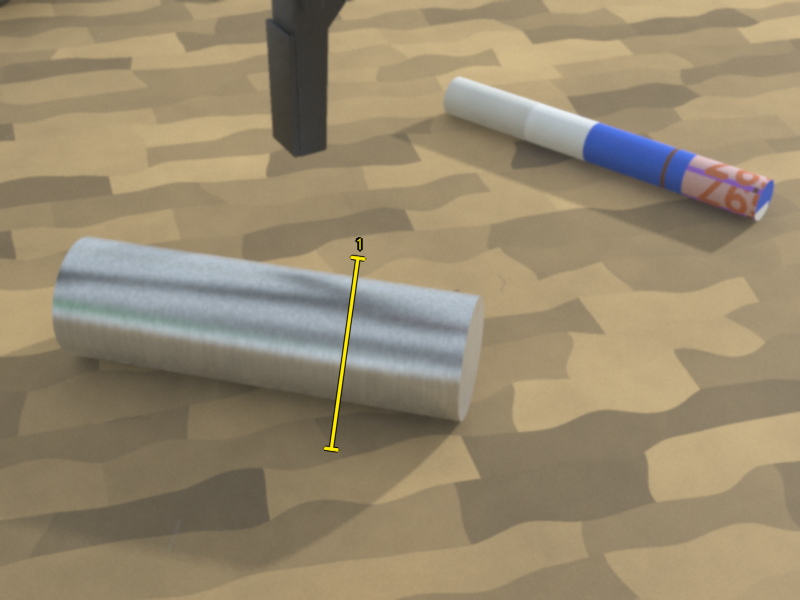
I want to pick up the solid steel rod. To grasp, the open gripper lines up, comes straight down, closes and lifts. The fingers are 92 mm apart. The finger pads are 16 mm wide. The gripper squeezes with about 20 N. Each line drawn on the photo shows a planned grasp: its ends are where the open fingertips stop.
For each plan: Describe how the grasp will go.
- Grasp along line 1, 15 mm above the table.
It swings in the fingers, since they grip too far from its center of mass.
